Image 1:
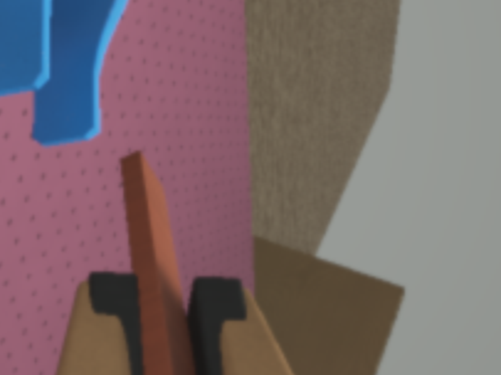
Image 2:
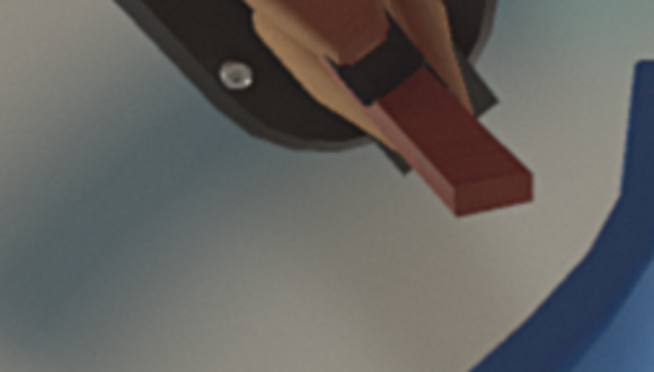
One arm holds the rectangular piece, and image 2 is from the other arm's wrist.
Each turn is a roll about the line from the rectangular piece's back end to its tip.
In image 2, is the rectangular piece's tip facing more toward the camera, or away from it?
Toward
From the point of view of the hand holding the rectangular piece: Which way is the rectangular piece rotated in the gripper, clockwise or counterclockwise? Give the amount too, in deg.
32.0° counterclockwise
